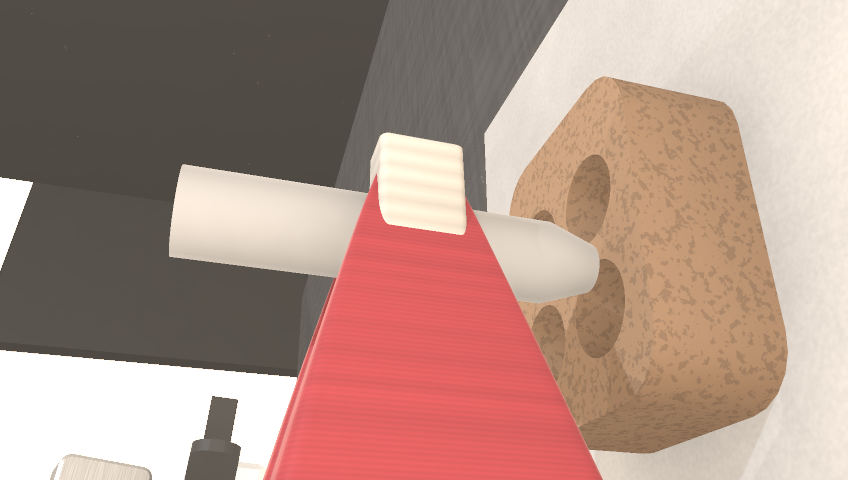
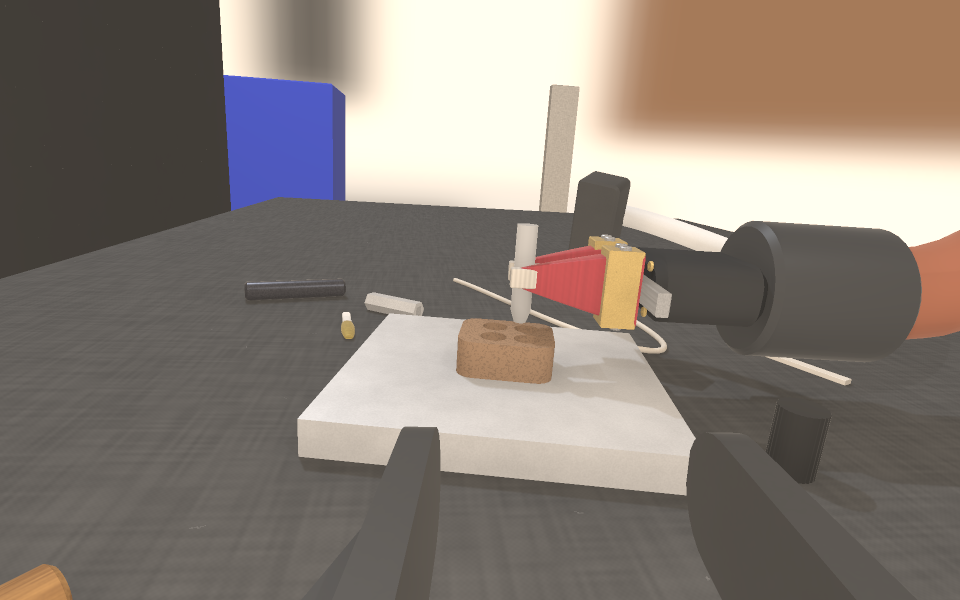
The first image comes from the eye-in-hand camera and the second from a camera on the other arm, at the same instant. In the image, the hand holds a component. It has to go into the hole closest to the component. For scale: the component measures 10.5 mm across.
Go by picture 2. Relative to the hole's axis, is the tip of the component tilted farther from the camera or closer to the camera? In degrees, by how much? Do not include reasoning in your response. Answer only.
0°
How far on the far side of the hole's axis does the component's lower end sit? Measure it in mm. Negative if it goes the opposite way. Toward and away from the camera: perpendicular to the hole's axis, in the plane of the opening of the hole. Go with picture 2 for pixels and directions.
3
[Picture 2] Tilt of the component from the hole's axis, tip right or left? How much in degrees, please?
0°
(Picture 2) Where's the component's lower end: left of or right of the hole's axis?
left
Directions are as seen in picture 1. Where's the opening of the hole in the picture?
[598, 308]
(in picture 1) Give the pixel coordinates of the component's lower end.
[587, 268]
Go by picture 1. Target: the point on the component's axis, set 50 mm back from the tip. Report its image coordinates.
[187, 212]
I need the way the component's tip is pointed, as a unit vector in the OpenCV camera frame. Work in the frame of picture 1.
[0.96, 0.14, 0.25]
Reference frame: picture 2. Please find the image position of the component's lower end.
[519, 321]
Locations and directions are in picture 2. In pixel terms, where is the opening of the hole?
[526, 329]
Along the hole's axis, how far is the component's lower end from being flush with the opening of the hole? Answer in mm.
3 mm
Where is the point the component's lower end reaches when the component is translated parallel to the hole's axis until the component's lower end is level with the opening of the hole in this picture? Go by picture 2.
[519, 326]
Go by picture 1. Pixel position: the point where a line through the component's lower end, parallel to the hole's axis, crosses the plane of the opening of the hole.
[607, 271]
